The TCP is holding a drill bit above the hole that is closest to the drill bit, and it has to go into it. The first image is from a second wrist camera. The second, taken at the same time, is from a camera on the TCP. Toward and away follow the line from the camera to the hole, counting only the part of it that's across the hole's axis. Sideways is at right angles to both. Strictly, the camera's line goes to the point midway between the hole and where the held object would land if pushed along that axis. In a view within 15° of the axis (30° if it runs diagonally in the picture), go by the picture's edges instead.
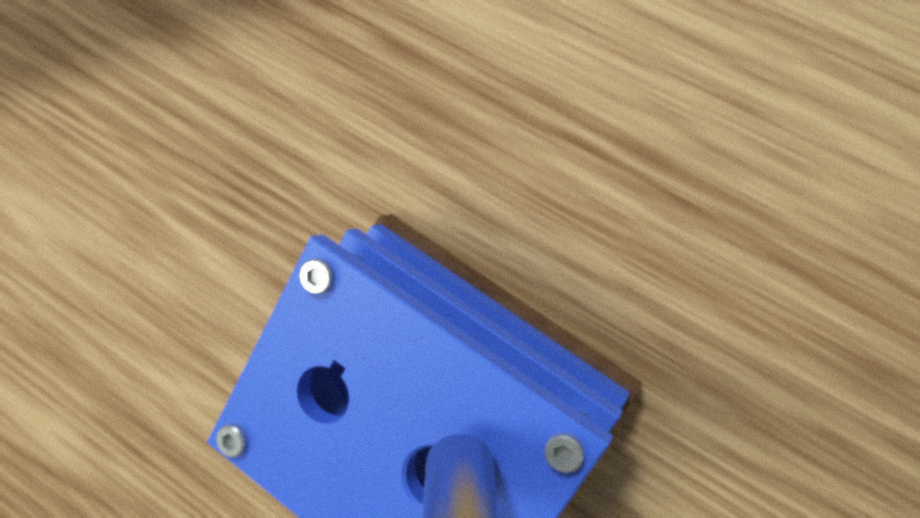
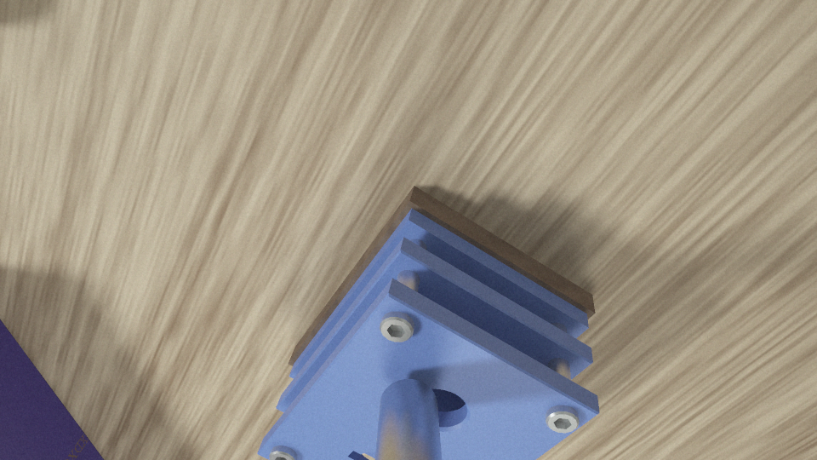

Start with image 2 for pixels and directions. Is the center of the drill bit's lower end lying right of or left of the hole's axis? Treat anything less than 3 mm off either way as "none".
Left

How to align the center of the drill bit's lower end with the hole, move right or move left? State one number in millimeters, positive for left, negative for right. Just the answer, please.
-6.7

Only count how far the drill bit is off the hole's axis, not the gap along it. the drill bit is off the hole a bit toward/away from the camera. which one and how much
toward, 5.7 mm

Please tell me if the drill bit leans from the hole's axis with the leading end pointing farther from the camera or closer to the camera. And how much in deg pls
Farther, 20°

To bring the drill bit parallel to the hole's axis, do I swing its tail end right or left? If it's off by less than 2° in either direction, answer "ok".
Left

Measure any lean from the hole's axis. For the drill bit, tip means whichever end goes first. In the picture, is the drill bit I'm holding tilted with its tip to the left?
Yes
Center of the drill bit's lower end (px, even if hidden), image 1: (460,460)
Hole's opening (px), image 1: (435,480)
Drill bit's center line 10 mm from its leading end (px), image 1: (460,492)
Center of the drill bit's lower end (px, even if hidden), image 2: (408,401)
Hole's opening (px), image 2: (438,410)
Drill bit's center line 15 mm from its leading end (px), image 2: (408,444)
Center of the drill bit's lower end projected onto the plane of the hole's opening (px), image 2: (411,388)
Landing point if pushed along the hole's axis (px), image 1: (466,453)

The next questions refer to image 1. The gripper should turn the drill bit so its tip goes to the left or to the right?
So the tip goes to the right.

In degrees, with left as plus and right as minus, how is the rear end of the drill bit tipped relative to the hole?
-20°

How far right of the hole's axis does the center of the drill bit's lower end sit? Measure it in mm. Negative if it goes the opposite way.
1.0

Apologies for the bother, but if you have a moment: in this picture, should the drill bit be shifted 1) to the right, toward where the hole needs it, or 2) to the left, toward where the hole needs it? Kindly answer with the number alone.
2
